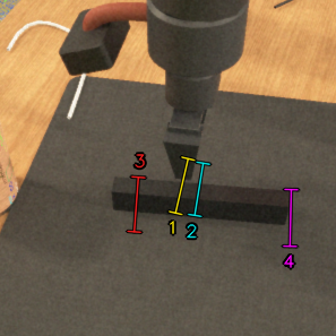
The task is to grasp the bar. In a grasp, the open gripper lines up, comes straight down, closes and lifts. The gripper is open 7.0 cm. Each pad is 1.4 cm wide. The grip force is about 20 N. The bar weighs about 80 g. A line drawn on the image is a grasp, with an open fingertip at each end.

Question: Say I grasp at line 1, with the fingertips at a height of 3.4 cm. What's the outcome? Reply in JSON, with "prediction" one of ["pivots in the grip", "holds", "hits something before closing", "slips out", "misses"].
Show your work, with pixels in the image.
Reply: Open fingertips: (175, 213) and (188, 158)
Way in: clear.
Between the pads: nothing. They close 0.7 cm short of it.
Answer: {"prediction": "misses"}
